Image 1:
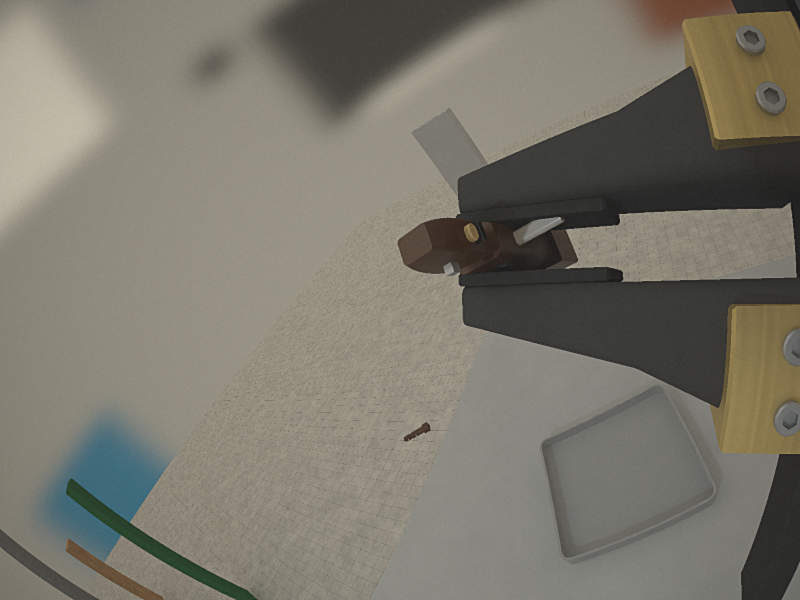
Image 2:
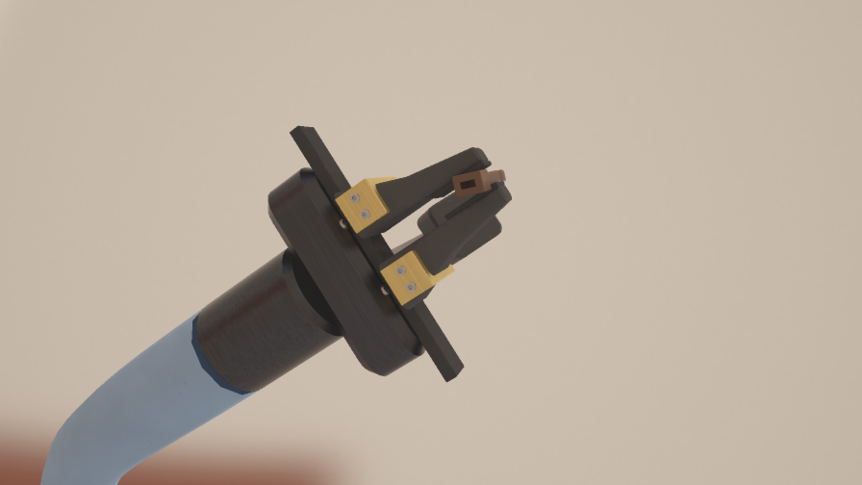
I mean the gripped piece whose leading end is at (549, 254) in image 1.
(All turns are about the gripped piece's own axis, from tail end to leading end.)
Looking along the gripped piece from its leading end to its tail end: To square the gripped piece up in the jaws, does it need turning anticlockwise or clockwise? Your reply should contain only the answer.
Anticlockwise
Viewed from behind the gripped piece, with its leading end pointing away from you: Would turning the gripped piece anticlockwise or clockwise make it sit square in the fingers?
Clockwise
